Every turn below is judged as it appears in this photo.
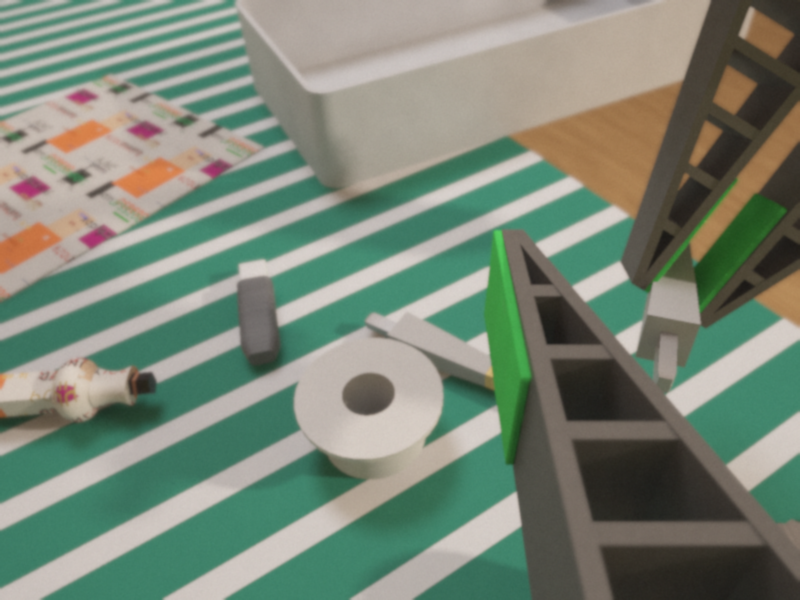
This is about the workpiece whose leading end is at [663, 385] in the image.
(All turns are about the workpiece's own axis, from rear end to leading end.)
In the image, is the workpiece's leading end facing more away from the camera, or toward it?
Toward

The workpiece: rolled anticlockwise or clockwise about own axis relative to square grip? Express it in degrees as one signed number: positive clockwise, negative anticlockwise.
-26
